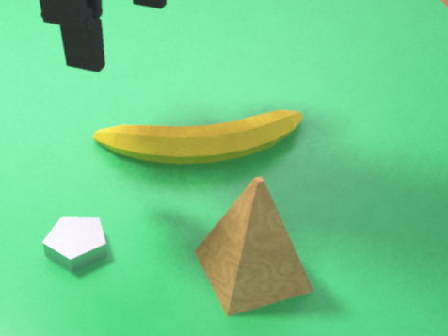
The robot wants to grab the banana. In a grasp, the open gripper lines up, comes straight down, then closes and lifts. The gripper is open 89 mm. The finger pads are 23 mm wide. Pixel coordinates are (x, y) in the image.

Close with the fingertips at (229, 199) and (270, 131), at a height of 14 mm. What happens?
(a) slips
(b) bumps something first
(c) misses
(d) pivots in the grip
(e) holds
b
